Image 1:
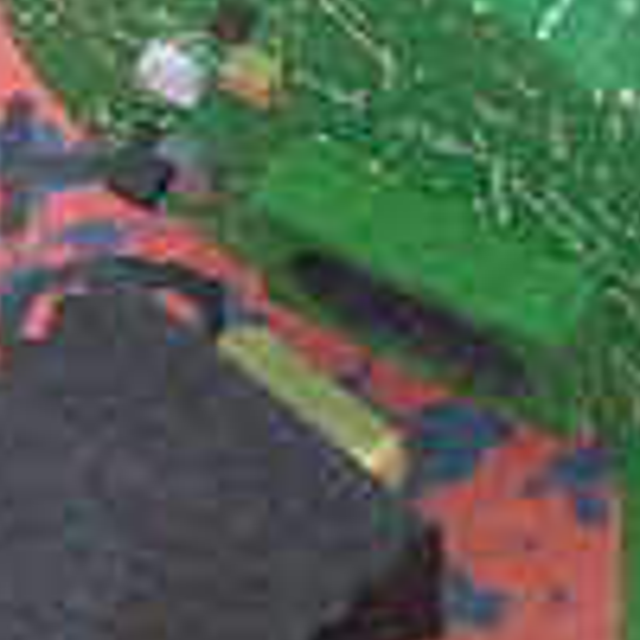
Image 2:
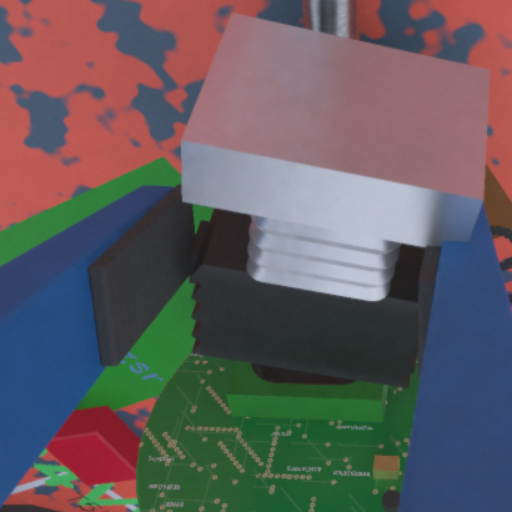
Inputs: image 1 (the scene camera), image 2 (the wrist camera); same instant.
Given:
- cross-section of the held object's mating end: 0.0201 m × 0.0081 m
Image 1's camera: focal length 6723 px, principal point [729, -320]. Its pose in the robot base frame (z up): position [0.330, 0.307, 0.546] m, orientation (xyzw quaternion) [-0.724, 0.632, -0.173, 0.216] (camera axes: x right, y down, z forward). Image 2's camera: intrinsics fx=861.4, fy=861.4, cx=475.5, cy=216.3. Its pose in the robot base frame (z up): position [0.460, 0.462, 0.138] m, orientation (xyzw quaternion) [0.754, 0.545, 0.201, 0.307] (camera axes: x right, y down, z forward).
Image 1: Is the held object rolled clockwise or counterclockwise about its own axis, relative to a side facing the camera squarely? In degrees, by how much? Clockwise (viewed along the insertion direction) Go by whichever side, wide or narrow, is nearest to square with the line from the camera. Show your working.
Across its tip, its midline runs from [242, 332] to [407, 462]
Square to the camera, that would run from [247, 315] to [401, 479]
So it's rolled about 22° counterclockwise
=> 22° counterclockwise
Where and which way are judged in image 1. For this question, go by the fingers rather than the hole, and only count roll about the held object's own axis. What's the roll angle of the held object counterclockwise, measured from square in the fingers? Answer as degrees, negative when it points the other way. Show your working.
Across its tip, its midline runs from [242, 332] to [407, 462]
Square in the fingers, that would run from [242, 333] to [407, 462]
So it's rolled about 1° clockwise
=> -1
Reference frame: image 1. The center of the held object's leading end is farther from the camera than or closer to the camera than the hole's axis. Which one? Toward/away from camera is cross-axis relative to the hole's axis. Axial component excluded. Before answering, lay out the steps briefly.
Image 1: tip at [324, 397], hole at [409, 325]
Image 2: tip at [308, 344], hole at [311, 359]
Let g be the gap along the axis, d the offset away from image 1's camera, and s the offset to the right in image 1
s ≈ -2.8 mm
In image 1 it looks 8.8 mm out along the axis: 0.93 g + 0.36 d = 8.8
In image 2 it looks -0.1 mm across the axis (right is positive): 0.57 d - 0.82 s = -0.1
Solving: g = 11.1 mm, d = -4.2 mm
=> closer
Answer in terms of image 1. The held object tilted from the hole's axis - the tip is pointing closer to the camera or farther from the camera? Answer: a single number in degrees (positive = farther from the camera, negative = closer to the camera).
1
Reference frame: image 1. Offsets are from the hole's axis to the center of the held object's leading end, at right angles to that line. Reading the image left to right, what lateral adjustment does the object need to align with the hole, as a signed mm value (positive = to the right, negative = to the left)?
+2.8 mm
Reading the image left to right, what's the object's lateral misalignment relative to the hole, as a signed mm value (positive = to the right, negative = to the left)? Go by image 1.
-2.8 mm
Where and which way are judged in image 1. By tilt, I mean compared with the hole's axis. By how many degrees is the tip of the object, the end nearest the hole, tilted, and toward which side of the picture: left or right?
13° to the right
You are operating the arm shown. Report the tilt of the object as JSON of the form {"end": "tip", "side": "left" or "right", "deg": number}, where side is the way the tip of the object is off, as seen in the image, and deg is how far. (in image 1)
{"end": "tip", "side": "right", "deg": 13}
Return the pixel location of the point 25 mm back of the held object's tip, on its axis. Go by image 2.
[322, 264]
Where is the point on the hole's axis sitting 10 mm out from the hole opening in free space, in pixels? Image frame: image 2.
[306, 327]
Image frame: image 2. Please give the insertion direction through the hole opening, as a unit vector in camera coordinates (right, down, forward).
[-0.02, 0.73, 0.68]
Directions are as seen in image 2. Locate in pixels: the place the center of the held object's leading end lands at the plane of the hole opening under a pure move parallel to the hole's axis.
[314, 379]
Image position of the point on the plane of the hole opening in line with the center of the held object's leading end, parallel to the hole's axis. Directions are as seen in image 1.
[391, 291]
